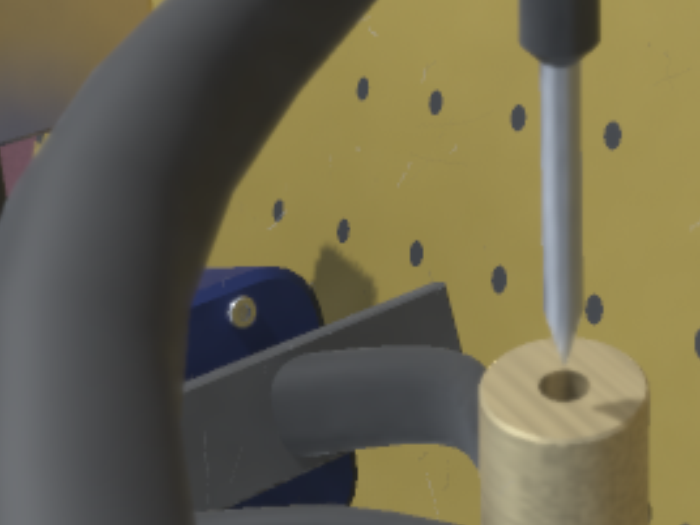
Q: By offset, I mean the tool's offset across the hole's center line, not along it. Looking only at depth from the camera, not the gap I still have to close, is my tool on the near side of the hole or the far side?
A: It's on the near side.
